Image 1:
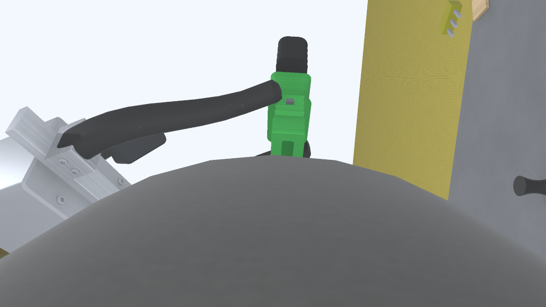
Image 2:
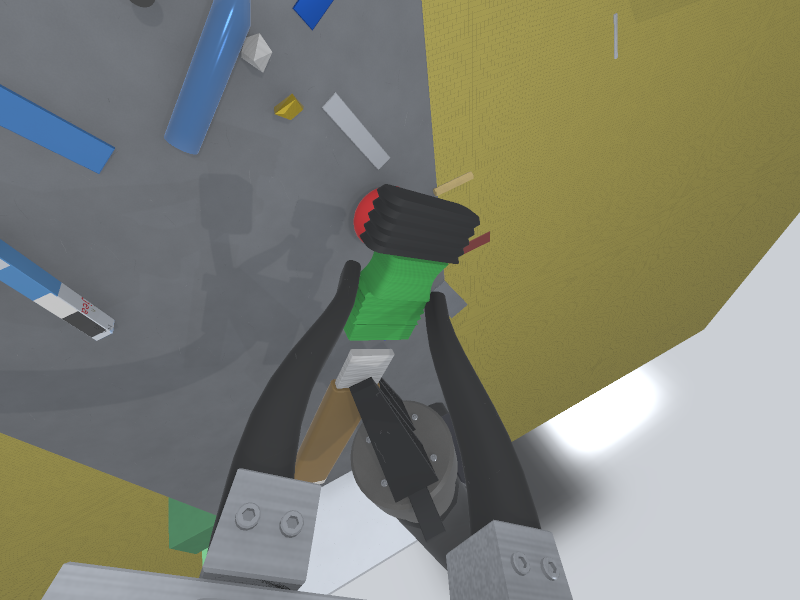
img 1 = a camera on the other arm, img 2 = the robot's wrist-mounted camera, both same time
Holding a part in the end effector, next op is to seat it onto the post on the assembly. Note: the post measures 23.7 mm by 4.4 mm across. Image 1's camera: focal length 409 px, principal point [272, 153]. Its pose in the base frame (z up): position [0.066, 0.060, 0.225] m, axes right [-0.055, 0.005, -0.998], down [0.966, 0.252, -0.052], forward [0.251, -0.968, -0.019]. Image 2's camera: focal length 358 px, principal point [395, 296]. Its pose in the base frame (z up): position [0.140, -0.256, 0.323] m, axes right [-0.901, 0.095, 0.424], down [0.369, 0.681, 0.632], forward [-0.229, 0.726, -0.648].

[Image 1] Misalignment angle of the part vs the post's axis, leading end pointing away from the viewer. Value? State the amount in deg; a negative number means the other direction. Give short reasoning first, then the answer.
Leading end at [286, 160]
50 mm back along its center line: [289, 92]
If it were straight, that would be at [284, 92]
The difference has a component of 0.4 px toward the viewer
At about 1.49 px/mm, that's 0.4 / 1.49 = 0.3 mm
Its tail end leans asin(0.3 / 50) = 0° that way
Answer: 0
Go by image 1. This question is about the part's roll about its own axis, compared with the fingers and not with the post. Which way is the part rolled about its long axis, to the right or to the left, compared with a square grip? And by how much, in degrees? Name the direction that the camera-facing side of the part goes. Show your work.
Across its leading end, its midline runs from [270, 159] to [302, 161]
Square in the fingers, that would run from [271, 163] to [301, 156]
So it's rolled about 25° to the right
Answer: Right, 25°
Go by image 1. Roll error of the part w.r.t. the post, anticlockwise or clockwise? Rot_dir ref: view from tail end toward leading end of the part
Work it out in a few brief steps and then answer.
Across its leading end, its midline runs from [270, 159] to [302, 161]
Matched to the post, that would run from [270, 159] to [302, 160]
So it's rolled about 2° anticlockwise
Answer: Anticlockwise
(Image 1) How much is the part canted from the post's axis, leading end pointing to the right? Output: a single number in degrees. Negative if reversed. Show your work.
Leading end at [286, 160]
50 mm back along its center line: [289, 92]
If it were straight, that would be at [284, 92]
The difference has a component of 5.5 px to the right
At about 1.86 px/mm, that's 5.5 / 1.86 = 3.0 mm
Its tail end leans asin(3.0 / 50) = 3° that way, so its leading end points to the left
Answer: -3
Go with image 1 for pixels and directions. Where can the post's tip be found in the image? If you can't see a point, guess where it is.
[272, 174]
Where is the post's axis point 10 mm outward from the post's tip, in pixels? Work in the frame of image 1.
[272, 157]
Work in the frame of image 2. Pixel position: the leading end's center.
[374, 330]
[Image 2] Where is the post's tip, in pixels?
[373, 352]
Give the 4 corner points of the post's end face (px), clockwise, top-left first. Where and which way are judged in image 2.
[350, 349], [391, 348], [395, 355], [352, 356]
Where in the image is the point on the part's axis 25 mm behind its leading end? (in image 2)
[393, 289]
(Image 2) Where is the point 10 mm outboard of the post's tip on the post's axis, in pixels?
[380, 338]
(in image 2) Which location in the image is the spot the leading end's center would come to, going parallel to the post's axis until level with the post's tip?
[368, 343]
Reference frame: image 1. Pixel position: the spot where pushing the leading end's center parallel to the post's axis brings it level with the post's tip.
[286, 175]
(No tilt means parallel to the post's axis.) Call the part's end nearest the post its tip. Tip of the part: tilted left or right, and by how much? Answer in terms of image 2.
Right by 2°
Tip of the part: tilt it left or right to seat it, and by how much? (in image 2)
Left by 2°
